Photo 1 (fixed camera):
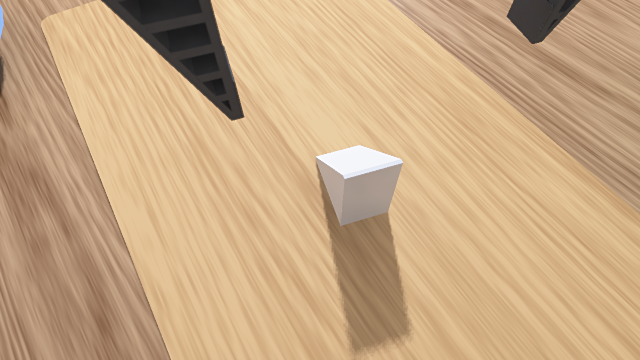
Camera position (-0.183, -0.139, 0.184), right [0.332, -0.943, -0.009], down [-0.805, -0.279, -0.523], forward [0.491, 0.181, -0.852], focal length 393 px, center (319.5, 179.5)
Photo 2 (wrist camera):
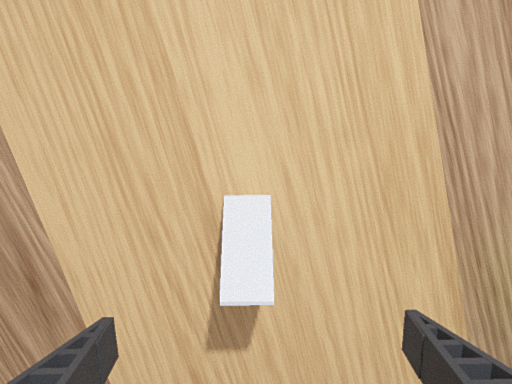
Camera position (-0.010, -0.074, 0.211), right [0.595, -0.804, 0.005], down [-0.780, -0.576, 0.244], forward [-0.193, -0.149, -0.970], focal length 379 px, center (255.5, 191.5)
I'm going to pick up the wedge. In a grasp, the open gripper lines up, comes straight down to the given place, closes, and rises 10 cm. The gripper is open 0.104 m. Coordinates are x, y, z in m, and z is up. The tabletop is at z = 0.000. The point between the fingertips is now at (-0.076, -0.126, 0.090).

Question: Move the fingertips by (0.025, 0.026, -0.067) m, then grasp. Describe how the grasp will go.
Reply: The fingers miss it, and close on air.

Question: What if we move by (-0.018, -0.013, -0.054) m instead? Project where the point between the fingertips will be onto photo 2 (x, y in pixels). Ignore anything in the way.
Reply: (257, 307)

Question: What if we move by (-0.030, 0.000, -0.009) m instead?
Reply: (215, 371)

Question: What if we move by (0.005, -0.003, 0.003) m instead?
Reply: (275, 334)
